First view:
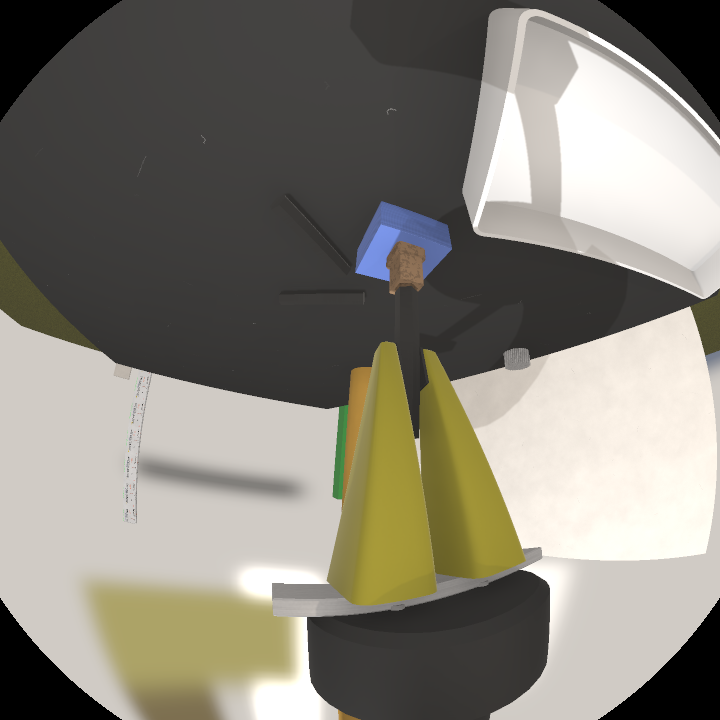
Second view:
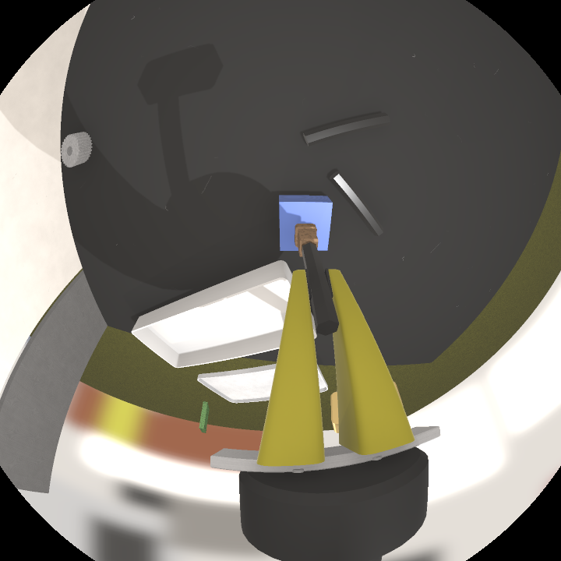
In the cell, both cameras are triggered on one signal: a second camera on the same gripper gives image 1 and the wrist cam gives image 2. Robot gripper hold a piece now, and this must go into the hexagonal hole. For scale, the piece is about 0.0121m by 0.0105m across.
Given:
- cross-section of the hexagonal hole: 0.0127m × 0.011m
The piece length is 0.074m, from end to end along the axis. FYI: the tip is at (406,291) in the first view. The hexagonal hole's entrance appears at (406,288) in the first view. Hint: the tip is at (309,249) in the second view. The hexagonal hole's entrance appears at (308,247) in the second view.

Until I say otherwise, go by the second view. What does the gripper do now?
It's lined up and straight, so slide it straight in.
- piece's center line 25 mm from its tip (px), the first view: (406,334)
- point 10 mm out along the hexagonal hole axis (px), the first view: (406,304)
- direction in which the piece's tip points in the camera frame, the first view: [0.06, -0.94, 0.32]
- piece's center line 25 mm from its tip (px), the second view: (313,268)
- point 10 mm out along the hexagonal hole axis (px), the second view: (310,254)
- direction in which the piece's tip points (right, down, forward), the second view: [-0.01, -0.62, 0.78]
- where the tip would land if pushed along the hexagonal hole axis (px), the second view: (308,248)
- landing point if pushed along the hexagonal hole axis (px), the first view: (406,288)
